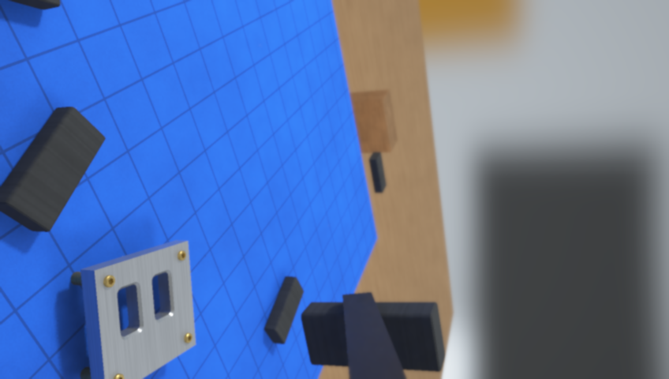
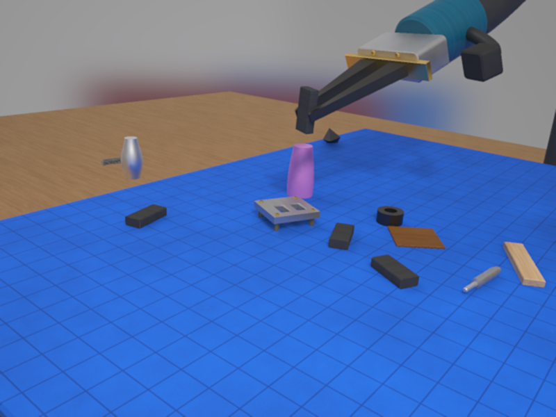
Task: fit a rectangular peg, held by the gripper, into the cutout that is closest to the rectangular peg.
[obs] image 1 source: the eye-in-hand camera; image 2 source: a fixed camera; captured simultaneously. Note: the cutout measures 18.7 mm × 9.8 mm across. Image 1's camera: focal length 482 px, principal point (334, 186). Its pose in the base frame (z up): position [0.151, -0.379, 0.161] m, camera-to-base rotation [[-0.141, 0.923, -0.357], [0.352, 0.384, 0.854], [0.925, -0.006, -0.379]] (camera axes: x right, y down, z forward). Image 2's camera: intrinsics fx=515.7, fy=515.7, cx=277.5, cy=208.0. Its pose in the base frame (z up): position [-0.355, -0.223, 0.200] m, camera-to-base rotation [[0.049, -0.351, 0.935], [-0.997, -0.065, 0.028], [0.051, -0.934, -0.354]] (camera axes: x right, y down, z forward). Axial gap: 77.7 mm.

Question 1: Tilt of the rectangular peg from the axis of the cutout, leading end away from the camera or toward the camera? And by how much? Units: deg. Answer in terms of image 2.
4° away

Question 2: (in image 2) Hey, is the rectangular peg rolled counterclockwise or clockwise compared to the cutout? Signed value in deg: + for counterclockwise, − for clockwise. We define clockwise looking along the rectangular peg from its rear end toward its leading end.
8

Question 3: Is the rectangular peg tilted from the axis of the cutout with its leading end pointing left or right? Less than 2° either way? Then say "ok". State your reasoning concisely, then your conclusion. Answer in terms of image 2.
Leading end at (304, 131)
30 mm back along its center line: (307, 100)
If it were straight, that would be at (306, 100)
The difference has a component of 1.6 px right
At about 1.06 px/mm, that's 1.6 / 1.06 = 1.5 mm
Its rear end leans asin(1.5 / 30) = 3° that way, so its leading end points left
Answer: Left

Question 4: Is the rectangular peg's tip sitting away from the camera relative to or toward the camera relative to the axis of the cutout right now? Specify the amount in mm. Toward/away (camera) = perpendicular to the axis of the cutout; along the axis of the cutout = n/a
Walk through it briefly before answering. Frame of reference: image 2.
Image 2: leading end at (304, 131), cutout at (298, 206)
Image 1: leading end at (311, 333), cutout at (130, 310)
Let g be the gap along the axis, d the offset away from image 2's camera, and s the offset to the right in image 2
s ≈ 0.9 mm
In image 2 it looks 73.0 mm out along the axis: 0.94 g + 0.35 d = 73.0
In image 1 it looks 0.3 mm across the axis (down is positive): 1.0 d - 0.09 s = 0.3
Solving: g = 77.5 mm, d = 0.4 mm
Answer: 0.4 mm away
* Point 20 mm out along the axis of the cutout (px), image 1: (171, 315)
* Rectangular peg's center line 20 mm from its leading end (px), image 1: (369, 334)
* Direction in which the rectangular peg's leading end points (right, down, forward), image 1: [-0.91, 0.10, 0.39]
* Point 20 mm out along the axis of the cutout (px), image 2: (299, 187)
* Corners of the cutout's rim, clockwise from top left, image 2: (289, 203), (298, 202), (306, 209), (298, 210)
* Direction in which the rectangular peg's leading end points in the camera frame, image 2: [-0.10, 0.90, 0.43]
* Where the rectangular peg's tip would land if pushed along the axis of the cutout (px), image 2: (298, 206)
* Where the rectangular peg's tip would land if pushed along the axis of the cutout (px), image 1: (128, 311)
